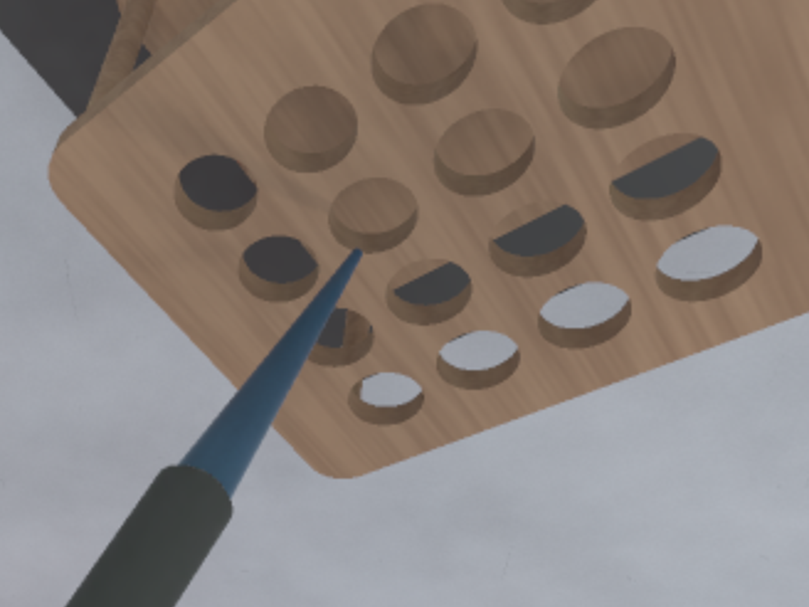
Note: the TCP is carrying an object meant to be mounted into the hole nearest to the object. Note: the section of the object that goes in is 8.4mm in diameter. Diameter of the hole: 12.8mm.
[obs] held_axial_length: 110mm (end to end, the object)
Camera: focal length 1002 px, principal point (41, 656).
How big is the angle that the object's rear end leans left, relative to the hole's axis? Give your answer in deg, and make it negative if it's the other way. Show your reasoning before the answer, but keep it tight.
Tip at (357, 253)
50 mm back along its center line: (204, 481)
If it were straight, that would be at (320, 518)
The difference has a component of 119.3 px left
At about 8.11 px/mm, that's 119.3 / 8.11 = 14.7 mm
Its rear end leans asin(14.7 / 50) = 17° that way, so its tip points right
Answer: 17

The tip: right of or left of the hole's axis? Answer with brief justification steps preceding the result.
Tip at (357, 253), hole at (372, 216)
Gap along the axis ≈ 5.7 mm
Pushed straight in, it lands at (360, 228)
Its miss has a component of 10.2 px left
Scale that way ≈ 6.97 px/mm
Offset = 10.2 / 6.97 = 1.5 mm
Answer: Left

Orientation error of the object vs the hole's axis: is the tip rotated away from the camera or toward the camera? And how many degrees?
Away, 3°

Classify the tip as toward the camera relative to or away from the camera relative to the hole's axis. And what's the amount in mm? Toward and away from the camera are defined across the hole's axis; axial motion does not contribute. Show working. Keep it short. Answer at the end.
Tip at (357, 253), hole at (372, 216)
Gap along the axis ≈ 5.7 mm
Pushed straight in, it lands at (360, 228)
Its miss has a component of 11.8 px away from the camera
Scale that way ≈ 5.94 px/mm
Offset = 11.8 / 5.94 = 2.0 mm
Answer: Away, 2.0 mm
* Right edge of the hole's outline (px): (418, 217)
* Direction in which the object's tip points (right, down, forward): [0.52, -0.75, 0.42]
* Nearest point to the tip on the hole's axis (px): (369, 242)
